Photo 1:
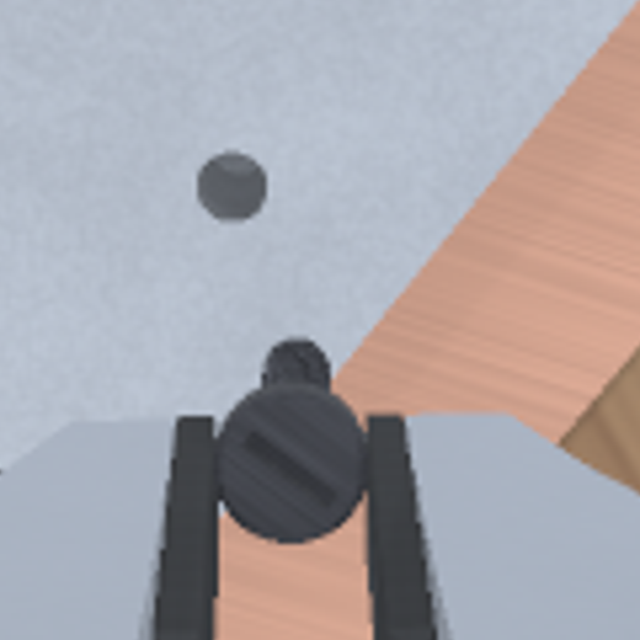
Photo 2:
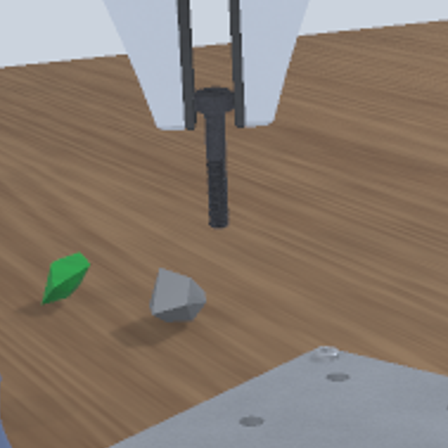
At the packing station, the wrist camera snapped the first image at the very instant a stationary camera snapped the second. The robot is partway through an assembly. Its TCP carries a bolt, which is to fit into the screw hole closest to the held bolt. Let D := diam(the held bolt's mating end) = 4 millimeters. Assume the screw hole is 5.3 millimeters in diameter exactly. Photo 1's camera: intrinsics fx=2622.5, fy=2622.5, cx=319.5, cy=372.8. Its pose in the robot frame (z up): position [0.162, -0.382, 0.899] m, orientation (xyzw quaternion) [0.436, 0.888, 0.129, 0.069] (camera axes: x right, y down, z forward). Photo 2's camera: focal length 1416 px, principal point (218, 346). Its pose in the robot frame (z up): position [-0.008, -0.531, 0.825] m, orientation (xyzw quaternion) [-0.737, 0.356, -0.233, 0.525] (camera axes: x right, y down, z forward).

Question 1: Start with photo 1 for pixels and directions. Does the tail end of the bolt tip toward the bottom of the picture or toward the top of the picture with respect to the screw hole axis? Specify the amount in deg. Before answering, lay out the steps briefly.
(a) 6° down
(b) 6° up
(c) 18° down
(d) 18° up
Leading end at (296, 369)
20 mm back along its center line: (292, 440)
If it were straight, that would be at (290, 482)
The difference has a component of 41.4 px toward the top of the picture
At about 18.56 px/mm, that's 41.4 / 18.56 = 2.2 mm
Its tail end leans asin(2.2 / 20) = 6° that way, so its leading end points toward the bottom of the picture
=> b

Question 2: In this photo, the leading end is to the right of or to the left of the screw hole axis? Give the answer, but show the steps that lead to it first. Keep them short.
Leading end at (296, 369), screw hole at (232, 187)
Gap along the axis ≈ 41.2 mm
Pushed straight in, it lands at (306, 208)
Its miss has a component of 74.4 px right
Scale that way ≈ 13.62 px/mm
Offset = 74.4 / 13.62 = 5.5 mm
=> right

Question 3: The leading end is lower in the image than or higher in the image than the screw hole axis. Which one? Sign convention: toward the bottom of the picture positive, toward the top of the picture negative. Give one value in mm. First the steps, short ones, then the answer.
Leading end at (296, 369), screw hole at (232, 187)
Gap along the axis ≈ 41.2 mm
Pushed straight in, it lands at (306, 208)
Its miss has a component of 20.6 px toward the bottom of the picture
Scale that way ≈ 13.3 px/mm
Offset = 20.6 / 13.3 = 1.5 mm
=> 1.5
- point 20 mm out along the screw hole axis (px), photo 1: (219, 254)
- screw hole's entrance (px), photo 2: (251, 421)
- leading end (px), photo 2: (219, 225)
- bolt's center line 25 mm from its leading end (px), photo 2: (213, 101)
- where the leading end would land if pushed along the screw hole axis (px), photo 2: (224, 418)

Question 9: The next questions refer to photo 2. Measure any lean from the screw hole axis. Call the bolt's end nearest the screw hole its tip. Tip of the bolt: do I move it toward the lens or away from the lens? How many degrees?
Toward the lens, 6°
